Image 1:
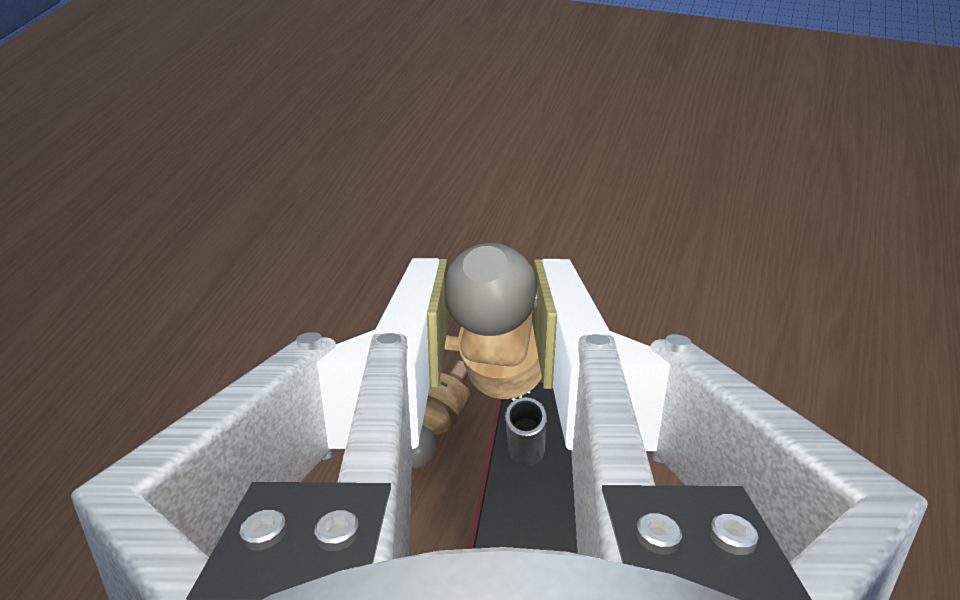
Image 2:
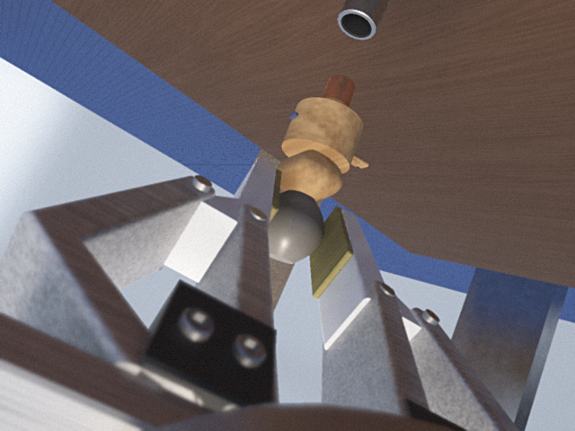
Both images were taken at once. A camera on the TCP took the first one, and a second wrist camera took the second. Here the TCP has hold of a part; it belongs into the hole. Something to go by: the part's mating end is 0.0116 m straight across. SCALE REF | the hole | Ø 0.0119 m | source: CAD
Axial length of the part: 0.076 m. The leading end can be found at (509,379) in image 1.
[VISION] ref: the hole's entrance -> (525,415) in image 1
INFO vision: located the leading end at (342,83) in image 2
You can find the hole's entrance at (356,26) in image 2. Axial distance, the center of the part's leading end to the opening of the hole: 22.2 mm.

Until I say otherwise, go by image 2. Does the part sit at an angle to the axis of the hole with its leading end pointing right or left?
left
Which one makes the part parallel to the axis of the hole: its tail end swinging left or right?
left
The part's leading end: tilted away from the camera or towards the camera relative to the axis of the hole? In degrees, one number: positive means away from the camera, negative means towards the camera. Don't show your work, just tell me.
4
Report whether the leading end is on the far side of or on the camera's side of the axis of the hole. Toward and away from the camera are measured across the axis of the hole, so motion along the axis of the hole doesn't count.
far side
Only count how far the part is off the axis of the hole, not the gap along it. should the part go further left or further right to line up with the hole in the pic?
further left
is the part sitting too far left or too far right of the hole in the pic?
too far right
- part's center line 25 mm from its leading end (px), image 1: (503,350)
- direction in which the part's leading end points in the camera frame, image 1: [0.13, 0.51, 0.85]
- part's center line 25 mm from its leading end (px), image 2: (322,137)
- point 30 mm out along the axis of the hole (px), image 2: (327,88)
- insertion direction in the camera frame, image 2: [0.40, -0.90, 0.18]
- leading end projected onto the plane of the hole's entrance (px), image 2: (362,38)
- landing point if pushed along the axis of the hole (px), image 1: (511,405)
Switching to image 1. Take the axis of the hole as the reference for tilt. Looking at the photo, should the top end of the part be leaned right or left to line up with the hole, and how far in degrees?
Right, 3°
